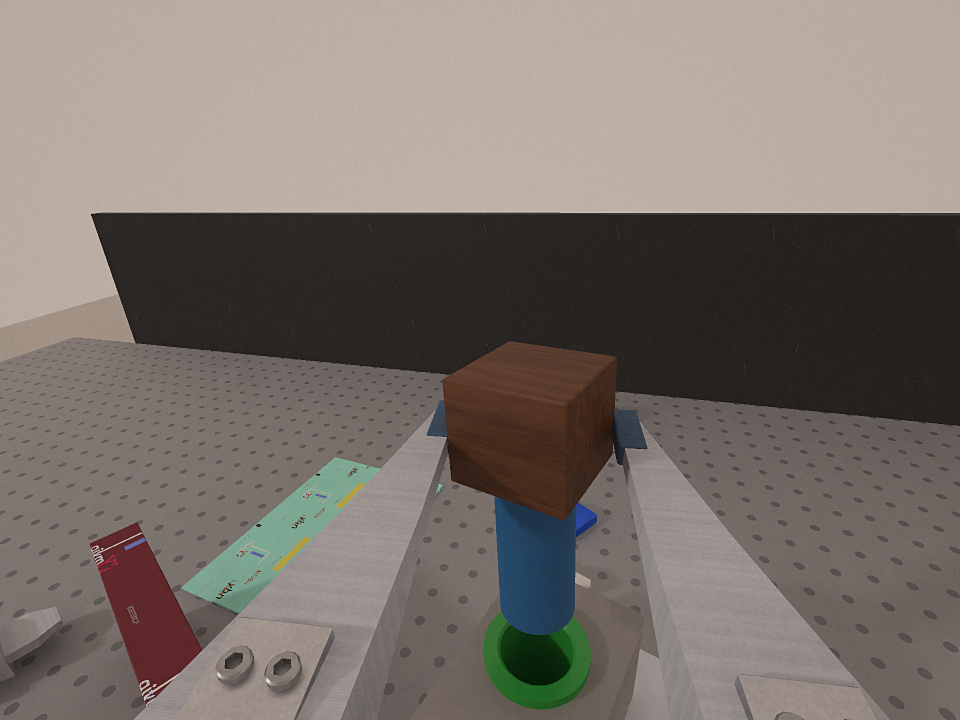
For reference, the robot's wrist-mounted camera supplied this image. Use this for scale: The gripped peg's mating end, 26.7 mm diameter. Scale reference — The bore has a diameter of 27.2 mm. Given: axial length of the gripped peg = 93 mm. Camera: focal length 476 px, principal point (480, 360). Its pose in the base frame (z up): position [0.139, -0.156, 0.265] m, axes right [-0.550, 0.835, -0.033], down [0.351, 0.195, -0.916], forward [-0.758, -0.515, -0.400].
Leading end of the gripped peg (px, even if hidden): (537, 606)
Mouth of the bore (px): (536, 646)
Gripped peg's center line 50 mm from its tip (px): (534, 490)
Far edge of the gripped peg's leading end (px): (537, 582)
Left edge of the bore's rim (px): (500, 642)
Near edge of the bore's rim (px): (535, 683)
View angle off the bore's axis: 36°
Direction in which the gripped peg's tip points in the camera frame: [0.06, 0.94, 0.34]
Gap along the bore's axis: 0.0179 m
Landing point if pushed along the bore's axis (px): (536, 640)
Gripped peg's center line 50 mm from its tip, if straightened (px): (539, 495)

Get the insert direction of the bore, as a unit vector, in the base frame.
[0.00, 0.00, -1.00]

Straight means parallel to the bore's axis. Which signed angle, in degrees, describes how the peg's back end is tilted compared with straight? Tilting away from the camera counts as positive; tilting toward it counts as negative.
+3°

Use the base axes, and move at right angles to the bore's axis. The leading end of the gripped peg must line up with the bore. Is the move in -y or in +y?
+y

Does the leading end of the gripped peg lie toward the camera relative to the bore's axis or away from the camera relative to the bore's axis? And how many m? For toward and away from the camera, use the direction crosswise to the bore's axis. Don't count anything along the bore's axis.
Away, 0.0024 m
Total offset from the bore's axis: 0.0024 m
